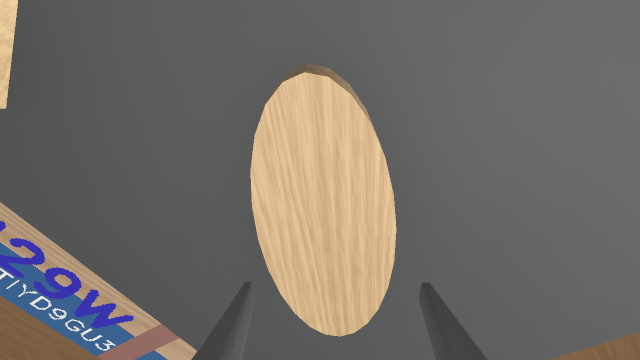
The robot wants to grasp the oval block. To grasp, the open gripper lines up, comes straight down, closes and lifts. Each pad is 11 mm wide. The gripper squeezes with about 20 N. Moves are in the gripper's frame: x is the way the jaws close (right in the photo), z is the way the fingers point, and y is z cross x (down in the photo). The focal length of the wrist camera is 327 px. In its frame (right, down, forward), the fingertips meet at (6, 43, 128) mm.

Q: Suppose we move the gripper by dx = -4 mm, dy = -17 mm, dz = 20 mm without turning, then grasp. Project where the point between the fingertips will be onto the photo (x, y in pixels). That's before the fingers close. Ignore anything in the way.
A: (325, 223)

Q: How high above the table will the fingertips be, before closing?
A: 8 mm

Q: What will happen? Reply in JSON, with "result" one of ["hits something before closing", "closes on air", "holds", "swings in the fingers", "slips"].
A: {"result": "holds"}

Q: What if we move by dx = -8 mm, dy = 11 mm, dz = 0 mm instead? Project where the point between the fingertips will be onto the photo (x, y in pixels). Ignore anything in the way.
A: (316, 309)

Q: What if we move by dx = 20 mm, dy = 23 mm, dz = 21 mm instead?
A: (377, 290)

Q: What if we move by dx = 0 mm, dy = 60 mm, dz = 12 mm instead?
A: (335, 355)
